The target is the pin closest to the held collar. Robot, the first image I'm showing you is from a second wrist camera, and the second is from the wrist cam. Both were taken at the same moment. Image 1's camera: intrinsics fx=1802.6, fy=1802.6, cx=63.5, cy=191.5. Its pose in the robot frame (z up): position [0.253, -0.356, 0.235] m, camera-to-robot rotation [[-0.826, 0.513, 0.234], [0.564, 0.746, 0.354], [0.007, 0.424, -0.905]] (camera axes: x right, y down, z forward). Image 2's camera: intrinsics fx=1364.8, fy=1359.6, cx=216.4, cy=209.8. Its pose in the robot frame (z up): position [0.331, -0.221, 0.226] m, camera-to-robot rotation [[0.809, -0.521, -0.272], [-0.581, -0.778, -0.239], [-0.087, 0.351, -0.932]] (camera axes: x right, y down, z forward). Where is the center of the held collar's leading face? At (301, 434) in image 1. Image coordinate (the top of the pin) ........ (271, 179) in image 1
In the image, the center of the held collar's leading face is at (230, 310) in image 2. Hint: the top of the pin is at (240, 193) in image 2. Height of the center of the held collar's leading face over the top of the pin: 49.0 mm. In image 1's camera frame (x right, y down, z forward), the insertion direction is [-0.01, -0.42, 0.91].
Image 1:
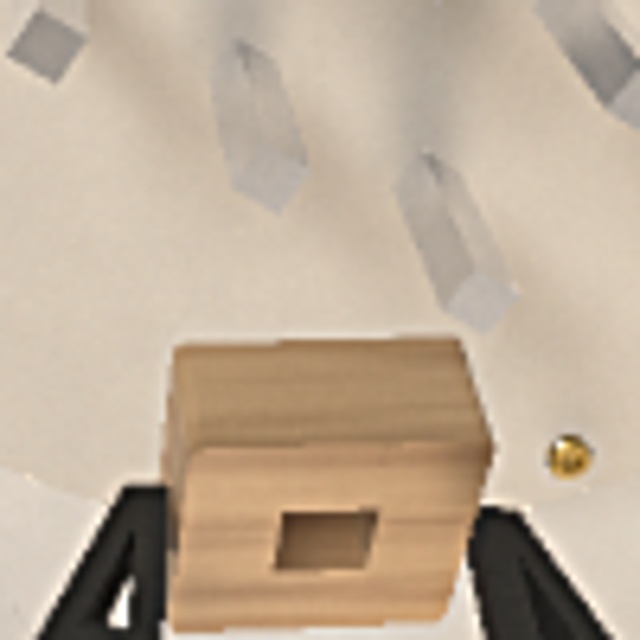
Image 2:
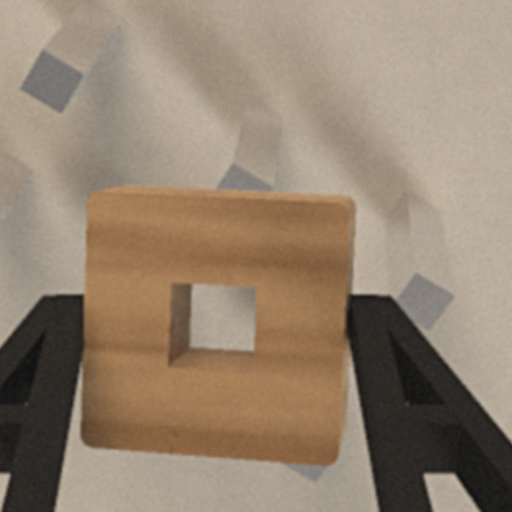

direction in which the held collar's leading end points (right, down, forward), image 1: [-0.07, -0.66, 0.74]
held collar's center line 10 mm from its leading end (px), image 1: (319, 518)
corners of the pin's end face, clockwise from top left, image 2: (232, 162), (273, 187), (248, 224), (207, 200)
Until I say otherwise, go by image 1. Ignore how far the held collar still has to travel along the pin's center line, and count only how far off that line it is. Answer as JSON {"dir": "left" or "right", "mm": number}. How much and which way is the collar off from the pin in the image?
{"dir": "left", "mm": 3.4}
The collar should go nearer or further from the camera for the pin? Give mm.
Nearer, 3.3 mm.
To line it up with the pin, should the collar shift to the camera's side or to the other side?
the camera's side
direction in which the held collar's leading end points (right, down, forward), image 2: [0.16, -0.07, 0.99]
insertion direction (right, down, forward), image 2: [0.09, -0.35, 0.93]
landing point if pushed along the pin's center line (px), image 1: (249, 210)
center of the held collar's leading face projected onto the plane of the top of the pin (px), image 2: (257, 167)
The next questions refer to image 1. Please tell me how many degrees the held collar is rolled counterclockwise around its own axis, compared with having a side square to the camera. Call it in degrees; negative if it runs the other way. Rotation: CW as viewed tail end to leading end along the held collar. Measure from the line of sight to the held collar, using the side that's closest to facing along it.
-15
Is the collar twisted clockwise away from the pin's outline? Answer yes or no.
No
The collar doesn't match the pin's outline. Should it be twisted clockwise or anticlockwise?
clockwise
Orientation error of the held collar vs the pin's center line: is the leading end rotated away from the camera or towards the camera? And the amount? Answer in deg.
17 degrees towards
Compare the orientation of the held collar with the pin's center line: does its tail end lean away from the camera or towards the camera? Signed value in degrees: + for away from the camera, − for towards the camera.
17
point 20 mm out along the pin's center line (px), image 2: (229, 245)
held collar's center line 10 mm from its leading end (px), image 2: (216, 323)
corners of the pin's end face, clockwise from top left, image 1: (264, 142), (312, 170), (278, 215), (231, 187)
